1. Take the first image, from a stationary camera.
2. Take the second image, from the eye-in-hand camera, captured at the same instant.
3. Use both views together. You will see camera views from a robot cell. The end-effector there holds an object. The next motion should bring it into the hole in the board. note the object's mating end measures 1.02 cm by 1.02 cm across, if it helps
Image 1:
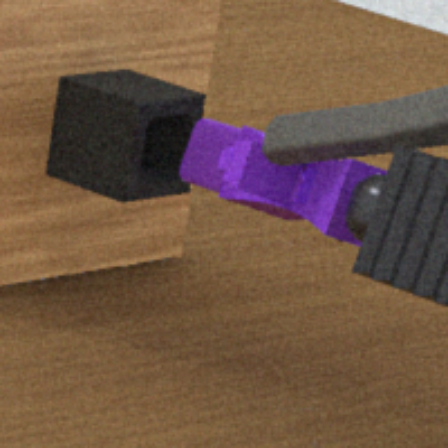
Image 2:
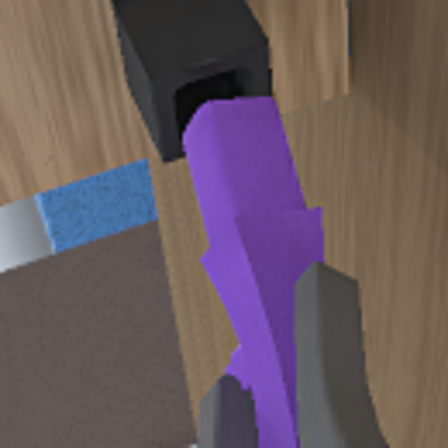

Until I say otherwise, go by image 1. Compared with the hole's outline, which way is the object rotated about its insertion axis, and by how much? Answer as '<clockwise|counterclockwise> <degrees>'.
clockwise 17

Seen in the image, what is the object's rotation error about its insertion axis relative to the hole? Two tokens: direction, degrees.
clockwise 17

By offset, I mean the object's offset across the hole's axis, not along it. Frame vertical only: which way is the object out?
Toward the top

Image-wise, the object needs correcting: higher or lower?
Lower

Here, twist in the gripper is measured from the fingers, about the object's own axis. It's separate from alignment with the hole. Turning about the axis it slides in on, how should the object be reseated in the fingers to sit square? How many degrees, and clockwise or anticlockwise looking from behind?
22 degrees clockwise

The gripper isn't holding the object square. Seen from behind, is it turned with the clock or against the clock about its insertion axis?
It's turned against the clock.

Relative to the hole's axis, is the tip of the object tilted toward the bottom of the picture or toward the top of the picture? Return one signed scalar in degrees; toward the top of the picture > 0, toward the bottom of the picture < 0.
0

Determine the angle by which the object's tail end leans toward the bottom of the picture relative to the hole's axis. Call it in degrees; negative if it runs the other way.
0

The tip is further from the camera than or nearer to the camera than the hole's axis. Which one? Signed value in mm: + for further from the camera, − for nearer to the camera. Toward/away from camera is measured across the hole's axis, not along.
3.5

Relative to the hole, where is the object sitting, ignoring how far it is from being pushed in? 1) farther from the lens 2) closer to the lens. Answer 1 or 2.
1

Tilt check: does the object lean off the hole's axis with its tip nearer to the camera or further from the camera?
Further

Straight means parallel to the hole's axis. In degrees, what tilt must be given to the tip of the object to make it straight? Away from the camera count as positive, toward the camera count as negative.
-21°
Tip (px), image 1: (213,155)
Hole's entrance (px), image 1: (166,148)
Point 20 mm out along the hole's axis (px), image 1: (266,183)
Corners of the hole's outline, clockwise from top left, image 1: (148,118), (194,112), (183,179), (137,185)
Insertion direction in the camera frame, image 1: [-0.66, -0.28, 0.70]
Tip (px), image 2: (228,117)
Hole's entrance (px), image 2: (215,105)
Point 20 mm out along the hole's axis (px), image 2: (272,214)
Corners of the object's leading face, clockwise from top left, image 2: (202,101), (277,95), (251,132), (180,138)
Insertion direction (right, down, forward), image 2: [-0.36, -0.76, 0.54]
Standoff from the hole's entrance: 6.2 mm
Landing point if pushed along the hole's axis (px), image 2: (211,85)
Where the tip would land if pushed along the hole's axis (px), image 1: (182,145)

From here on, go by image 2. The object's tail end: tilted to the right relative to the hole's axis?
No

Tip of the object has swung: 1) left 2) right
2

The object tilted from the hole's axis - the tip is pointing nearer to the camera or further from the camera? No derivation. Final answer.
Nearer

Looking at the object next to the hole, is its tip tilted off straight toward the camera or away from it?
Its tip is tilted off toward the camera.
